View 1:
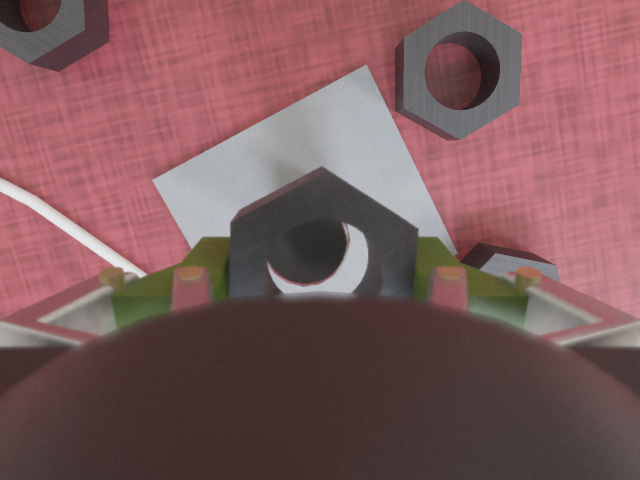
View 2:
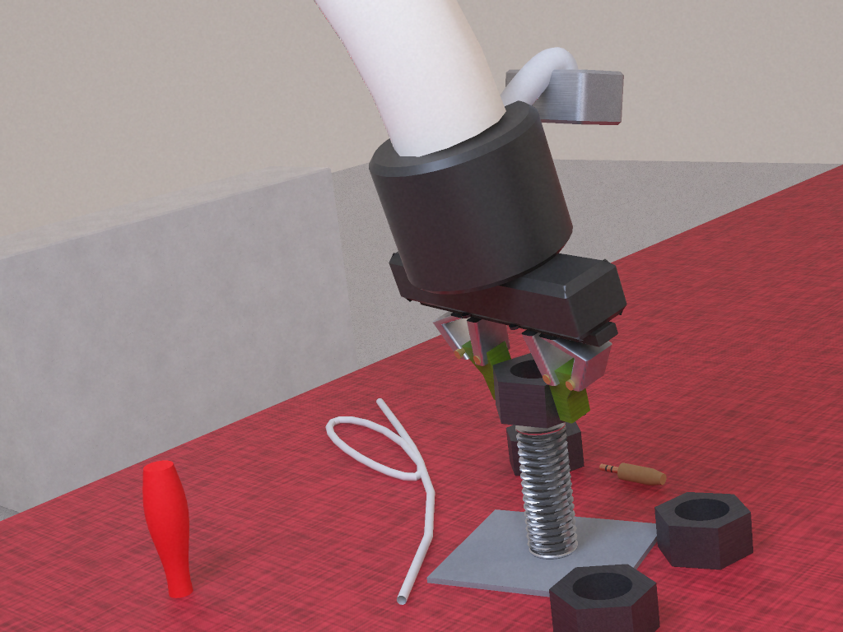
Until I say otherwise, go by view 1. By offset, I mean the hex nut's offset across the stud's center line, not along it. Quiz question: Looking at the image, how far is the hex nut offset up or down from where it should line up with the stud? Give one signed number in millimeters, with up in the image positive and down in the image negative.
-1.9 mm
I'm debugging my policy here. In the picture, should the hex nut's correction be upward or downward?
Upward
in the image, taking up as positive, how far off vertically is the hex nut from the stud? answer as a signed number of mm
-1.9 mm
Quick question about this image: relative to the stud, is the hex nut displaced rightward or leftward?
It's displaced rightward.
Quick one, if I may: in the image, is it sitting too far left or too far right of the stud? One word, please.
right
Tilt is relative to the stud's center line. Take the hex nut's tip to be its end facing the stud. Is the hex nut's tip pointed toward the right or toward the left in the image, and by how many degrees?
Toward the left, 3°
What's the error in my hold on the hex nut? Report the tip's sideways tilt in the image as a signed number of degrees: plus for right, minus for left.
-3°
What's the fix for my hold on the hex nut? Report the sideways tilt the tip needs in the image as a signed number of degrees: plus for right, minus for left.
3°
